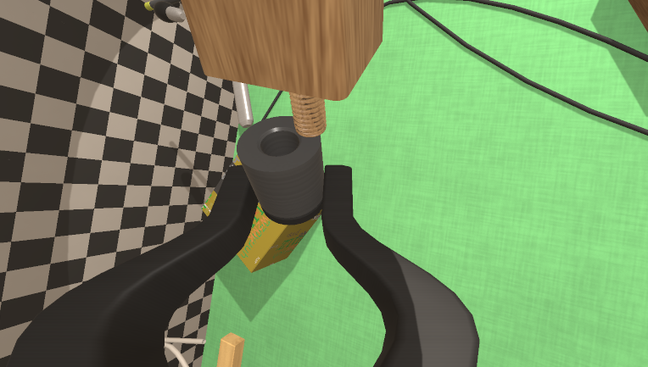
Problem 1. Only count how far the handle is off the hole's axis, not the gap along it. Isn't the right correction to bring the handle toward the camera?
Yes

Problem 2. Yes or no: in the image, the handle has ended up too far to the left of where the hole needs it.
No

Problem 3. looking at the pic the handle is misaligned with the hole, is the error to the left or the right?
to the right

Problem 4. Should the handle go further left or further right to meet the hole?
left
